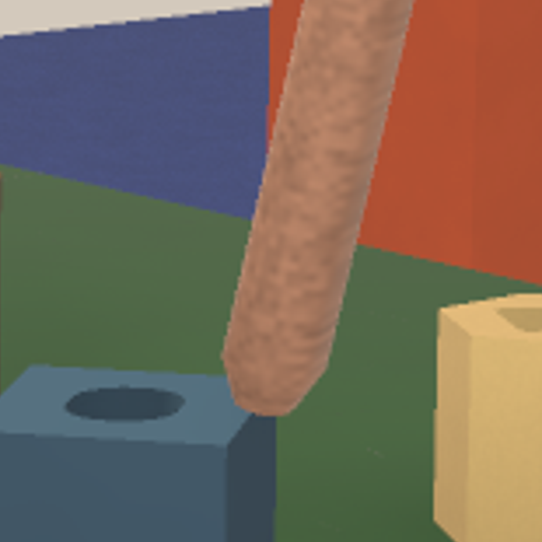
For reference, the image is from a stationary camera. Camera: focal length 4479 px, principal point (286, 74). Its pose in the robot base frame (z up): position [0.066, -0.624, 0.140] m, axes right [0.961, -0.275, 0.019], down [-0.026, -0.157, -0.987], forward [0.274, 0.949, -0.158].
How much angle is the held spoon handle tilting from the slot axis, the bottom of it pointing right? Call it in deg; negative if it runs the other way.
-11
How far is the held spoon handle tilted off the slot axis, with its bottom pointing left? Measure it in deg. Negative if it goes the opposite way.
+11
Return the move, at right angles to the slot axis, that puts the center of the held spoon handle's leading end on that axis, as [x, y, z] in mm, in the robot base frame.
[-11.8, 5.0, 0.0]
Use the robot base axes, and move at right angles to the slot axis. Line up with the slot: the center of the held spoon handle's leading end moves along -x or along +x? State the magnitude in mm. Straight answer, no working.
11.8 mm -x
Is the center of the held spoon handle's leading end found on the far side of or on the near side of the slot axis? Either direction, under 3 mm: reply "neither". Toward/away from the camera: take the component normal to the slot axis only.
neither
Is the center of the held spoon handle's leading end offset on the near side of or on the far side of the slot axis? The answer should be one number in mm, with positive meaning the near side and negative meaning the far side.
+1.8
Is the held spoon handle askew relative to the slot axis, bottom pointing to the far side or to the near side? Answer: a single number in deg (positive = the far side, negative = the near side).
+7
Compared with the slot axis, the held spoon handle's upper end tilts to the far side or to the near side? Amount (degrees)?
7° to the near side
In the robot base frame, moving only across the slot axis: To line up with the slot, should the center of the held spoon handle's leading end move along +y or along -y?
+y
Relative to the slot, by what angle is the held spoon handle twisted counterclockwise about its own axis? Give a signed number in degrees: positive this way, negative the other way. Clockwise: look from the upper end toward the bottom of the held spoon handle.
-11
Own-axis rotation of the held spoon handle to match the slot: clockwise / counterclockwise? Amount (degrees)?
11° counterclockwise
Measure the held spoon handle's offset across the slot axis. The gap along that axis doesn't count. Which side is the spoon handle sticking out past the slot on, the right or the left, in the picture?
right
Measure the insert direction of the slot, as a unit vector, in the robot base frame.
[0.00, 0.00, -1.00]
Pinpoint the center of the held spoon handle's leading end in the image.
(264, 402)
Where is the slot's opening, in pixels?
(125, 403)
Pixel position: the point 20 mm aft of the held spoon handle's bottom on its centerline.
(313, 196)
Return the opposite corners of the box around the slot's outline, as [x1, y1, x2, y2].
[64, 387, 185, 421]
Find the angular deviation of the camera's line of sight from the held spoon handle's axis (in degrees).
70
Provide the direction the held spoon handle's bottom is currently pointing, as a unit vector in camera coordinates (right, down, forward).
[-0.22, 0.94, 0.27]
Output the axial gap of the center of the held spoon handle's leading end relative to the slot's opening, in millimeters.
0.7
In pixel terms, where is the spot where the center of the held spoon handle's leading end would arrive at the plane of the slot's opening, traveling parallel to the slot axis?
(264, 410)
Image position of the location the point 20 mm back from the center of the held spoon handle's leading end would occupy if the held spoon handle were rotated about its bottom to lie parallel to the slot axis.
(268, 185)
